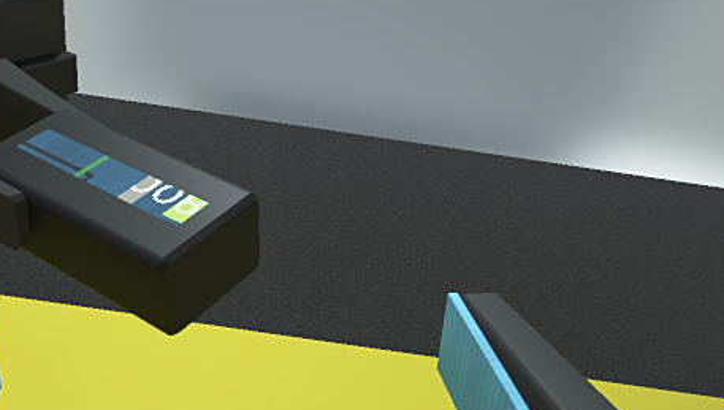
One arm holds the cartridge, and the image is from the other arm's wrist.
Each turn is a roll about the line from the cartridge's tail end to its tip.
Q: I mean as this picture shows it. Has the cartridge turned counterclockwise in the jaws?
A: yes
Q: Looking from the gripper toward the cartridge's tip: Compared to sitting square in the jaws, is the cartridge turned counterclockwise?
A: no
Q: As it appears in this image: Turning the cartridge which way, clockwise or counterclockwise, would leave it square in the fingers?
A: clockwise
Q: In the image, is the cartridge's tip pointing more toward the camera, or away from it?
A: toward
